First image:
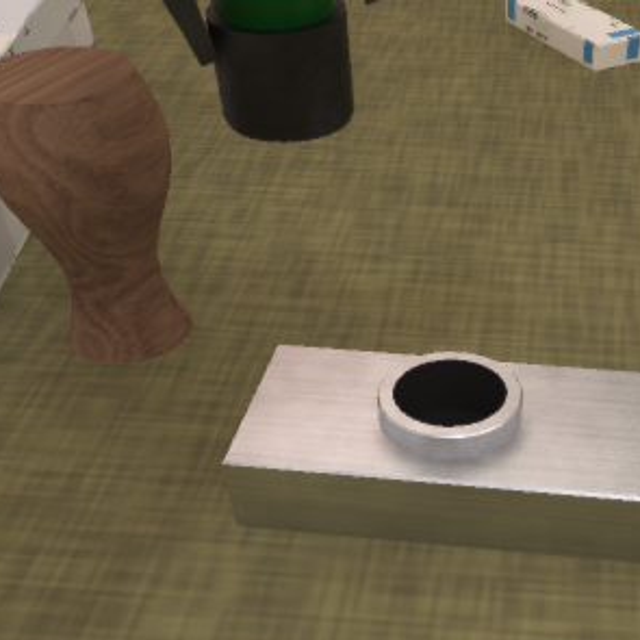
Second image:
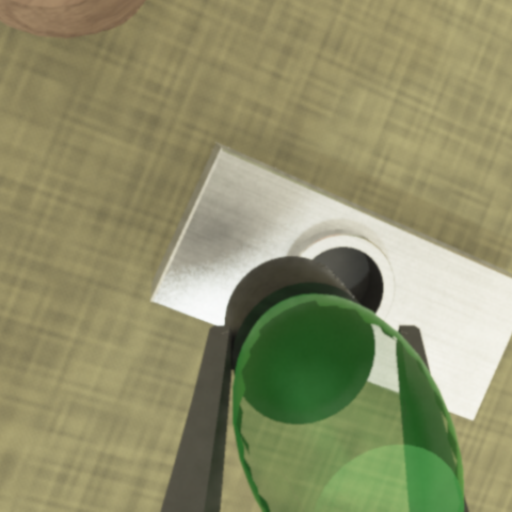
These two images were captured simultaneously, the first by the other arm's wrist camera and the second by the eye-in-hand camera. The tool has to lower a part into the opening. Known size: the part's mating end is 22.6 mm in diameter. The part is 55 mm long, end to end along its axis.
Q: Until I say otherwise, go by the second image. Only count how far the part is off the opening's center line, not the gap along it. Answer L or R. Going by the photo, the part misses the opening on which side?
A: L
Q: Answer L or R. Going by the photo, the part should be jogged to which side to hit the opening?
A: R
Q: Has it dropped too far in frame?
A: No
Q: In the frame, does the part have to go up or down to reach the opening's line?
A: It has to go down in the frame.
